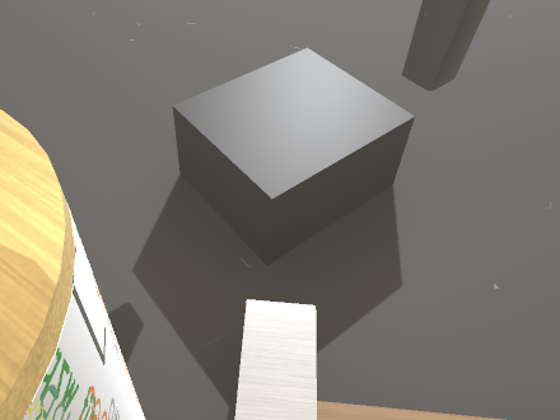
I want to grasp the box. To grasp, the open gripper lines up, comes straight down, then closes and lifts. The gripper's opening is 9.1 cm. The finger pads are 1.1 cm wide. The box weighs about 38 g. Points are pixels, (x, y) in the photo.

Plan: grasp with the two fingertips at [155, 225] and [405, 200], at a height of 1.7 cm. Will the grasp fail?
Yes
